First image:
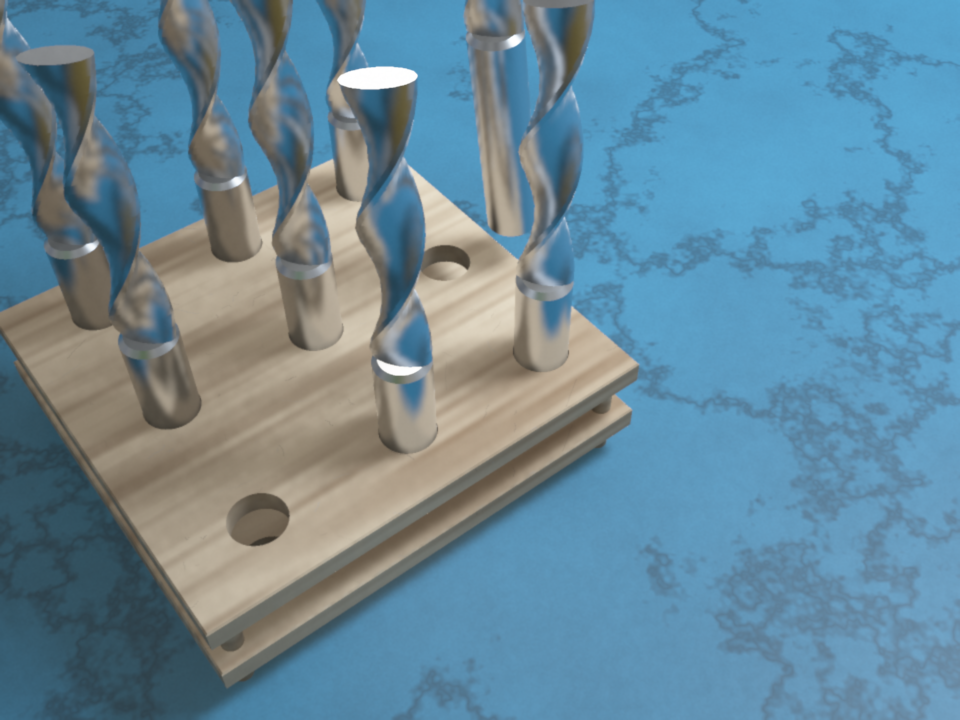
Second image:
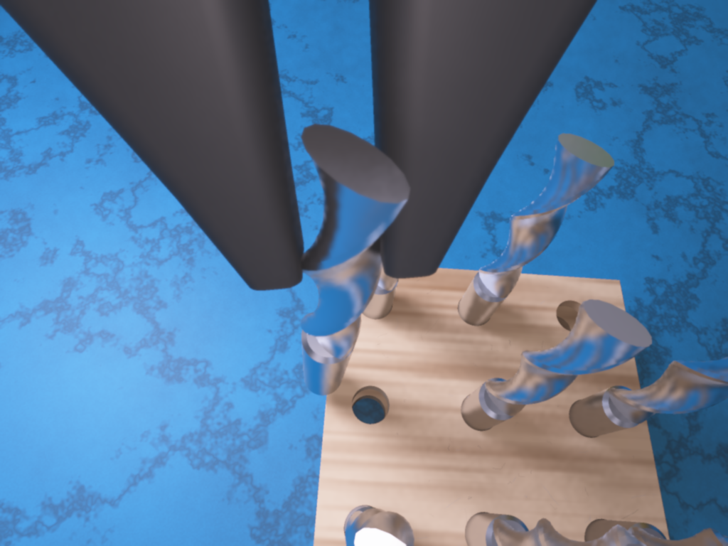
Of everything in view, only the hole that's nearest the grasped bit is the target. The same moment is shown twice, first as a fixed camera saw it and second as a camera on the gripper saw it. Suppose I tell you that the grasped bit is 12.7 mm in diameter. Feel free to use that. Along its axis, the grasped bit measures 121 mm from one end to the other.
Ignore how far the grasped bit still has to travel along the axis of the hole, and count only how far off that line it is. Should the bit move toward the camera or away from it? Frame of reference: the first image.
toward
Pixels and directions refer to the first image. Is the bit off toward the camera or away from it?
away
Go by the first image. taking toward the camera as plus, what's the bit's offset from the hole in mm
-4.9 mm
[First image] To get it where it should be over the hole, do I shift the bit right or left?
left
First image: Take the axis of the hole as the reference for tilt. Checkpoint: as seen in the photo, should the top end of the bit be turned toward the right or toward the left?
right
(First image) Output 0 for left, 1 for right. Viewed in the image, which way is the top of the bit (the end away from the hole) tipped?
0
